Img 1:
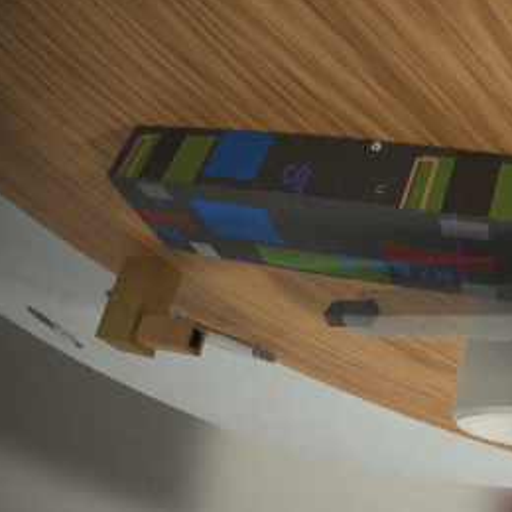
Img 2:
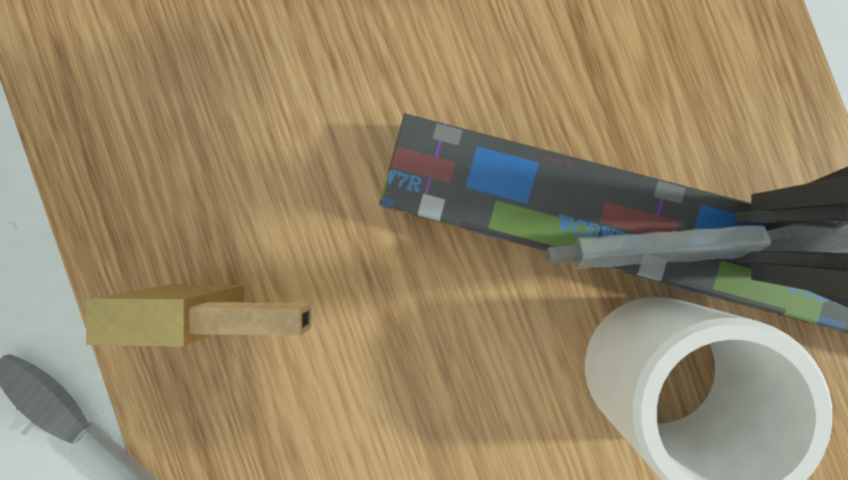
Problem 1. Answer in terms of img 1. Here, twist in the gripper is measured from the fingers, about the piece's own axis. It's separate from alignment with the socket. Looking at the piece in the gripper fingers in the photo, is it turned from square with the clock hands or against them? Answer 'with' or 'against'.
with
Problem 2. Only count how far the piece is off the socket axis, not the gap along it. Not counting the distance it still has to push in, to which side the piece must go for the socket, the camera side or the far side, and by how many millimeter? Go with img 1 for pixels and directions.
To the far side, 13.1 mm.
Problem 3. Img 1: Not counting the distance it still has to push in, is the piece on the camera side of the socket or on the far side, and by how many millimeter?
On the camera side, 13.1 mm.
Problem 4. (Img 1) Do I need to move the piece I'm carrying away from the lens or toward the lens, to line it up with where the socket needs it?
I need to move it away from the lens.
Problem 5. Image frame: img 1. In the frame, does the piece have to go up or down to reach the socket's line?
It has to go down in the frame.
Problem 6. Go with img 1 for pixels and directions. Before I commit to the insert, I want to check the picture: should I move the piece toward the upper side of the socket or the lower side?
Move it toward the lower side in the picture.
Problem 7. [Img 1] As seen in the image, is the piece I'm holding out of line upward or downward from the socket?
upward
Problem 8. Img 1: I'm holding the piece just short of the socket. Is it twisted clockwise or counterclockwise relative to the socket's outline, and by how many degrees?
Clockwise, 25 degrees.
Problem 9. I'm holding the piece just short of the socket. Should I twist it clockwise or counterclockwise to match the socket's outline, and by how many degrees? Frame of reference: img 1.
Counterclockwise, 25 degrees.
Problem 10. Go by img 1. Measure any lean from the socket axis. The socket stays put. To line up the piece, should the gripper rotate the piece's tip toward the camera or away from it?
Rotate the tip 4° toward the camera.
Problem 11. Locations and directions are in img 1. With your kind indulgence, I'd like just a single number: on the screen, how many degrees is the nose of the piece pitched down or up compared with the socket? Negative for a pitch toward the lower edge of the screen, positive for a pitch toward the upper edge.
-2°
